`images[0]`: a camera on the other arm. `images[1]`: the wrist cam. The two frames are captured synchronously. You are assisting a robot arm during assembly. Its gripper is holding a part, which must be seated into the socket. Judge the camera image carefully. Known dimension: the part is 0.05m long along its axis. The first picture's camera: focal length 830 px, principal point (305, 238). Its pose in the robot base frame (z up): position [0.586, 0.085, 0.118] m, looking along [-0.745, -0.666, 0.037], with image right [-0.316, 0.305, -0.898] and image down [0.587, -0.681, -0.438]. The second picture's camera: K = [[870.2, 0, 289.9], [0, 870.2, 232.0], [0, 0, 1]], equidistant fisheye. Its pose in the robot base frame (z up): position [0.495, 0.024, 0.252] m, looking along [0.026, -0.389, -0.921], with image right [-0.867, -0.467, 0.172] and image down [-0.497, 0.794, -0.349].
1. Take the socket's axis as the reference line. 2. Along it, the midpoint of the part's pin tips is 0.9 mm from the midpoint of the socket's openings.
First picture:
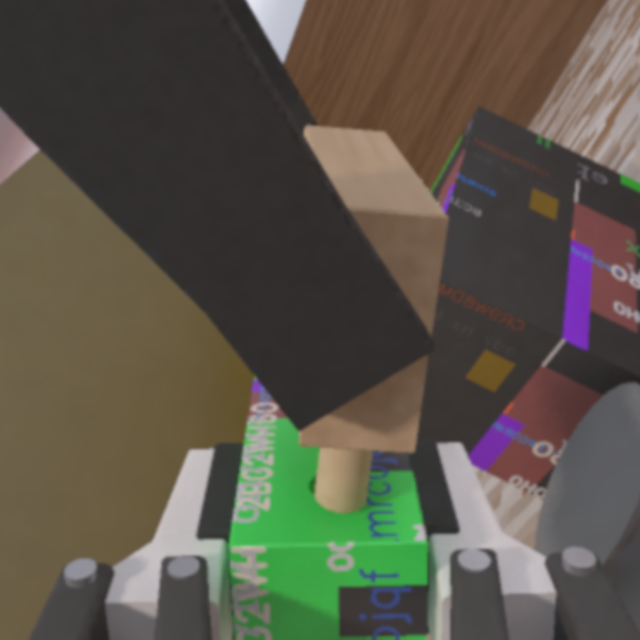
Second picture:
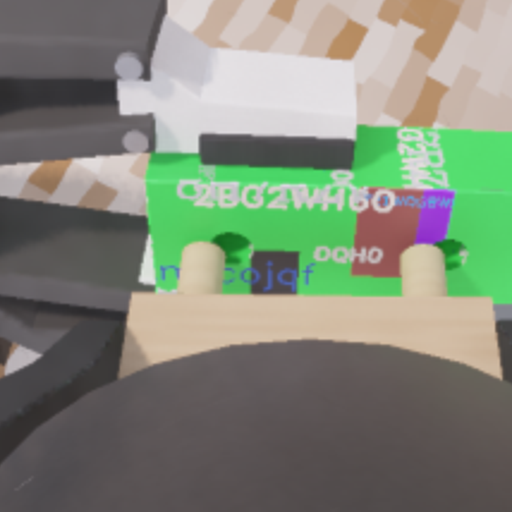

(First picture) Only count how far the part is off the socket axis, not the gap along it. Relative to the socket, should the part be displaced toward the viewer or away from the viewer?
Away from the viewer
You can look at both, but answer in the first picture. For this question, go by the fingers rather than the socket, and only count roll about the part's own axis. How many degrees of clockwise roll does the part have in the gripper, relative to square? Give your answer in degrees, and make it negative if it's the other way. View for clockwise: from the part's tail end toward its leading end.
0
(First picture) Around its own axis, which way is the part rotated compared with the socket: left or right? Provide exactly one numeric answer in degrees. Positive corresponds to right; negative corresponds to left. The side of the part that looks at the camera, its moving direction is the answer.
3
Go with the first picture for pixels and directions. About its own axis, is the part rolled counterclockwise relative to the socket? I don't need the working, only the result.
Yes
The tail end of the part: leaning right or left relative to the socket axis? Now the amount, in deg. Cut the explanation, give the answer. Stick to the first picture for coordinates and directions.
Right, 7°
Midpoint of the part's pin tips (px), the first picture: (331, 432)
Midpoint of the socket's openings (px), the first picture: (331, 423)
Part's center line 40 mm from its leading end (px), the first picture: (355, 218)
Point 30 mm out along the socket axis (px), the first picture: (327, 270)
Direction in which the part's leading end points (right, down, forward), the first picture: [-0.09, 0.95, 0.29]
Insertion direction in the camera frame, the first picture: [0.03, 0.96, 0.28]
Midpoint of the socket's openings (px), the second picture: (339, 252)
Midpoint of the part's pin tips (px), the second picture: (312, 254)
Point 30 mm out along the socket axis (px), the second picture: (344, 381)
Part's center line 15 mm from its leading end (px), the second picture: (311, 322)
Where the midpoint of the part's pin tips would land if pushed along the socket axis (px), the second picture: (312, 251)
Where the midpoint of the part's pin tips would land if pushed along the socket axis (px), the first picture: (331, 437)
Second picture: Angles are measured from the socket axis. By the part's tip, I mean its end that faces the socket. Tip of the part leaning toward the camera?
Yes
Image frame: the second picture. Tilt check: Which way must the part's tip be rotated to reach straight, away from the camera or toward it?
The tip must be rotated 7° away from the camera.
